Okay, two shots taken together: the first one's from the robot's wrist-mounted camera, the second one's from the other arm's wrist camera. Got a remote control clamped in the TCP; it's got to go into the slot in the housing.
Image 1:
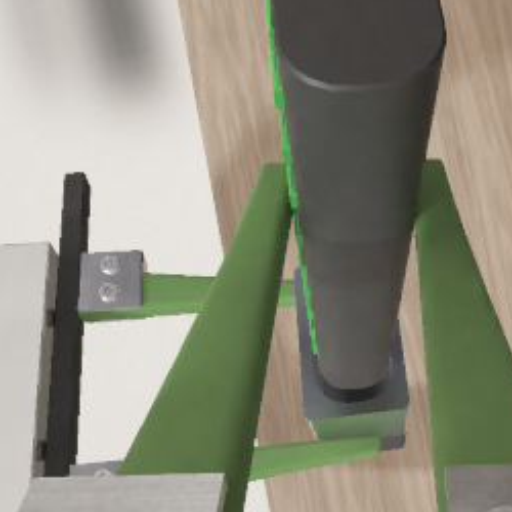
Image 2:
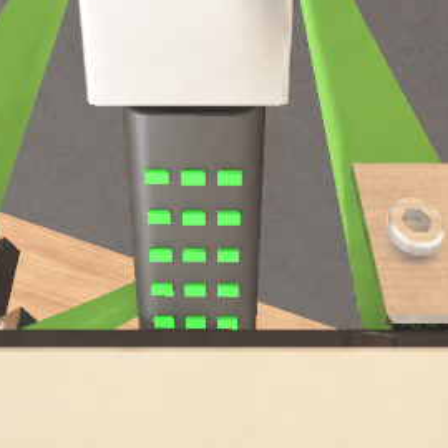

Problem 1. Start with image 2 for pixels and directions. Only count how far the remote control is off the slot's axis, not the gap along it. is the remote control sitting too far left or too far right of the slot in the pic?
too far right
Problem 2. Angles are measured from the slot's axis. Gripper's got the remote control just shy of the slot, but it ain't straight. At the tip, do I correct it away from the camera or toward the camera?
Away
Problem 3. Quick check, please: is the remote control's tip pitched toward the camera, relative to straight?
Yes
